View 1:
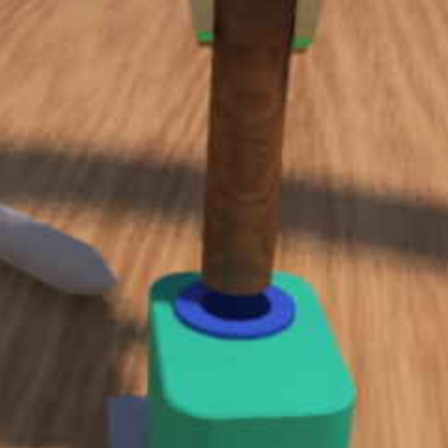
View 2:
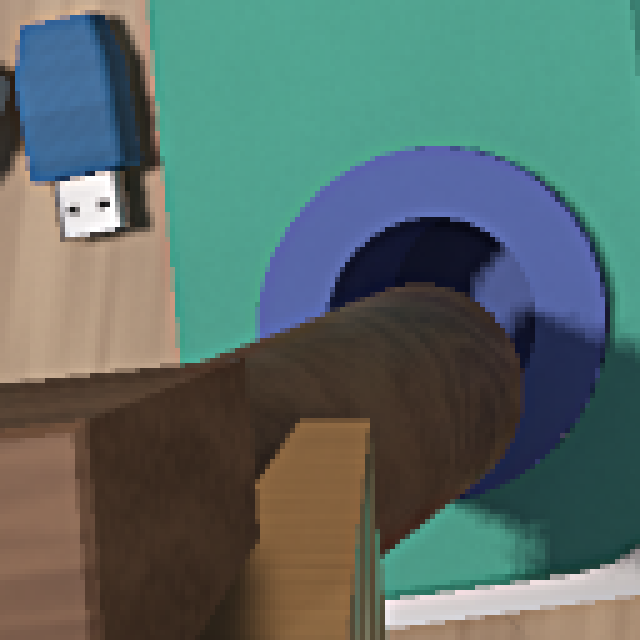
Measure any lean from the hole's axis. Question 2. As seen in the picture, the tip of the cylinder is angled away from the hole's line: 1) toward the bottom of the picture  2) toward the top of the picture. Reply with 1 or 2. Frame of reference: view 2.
2
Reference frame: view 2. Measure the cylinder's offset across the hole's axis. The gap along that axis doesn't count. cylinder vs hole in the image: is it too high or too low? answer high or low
low
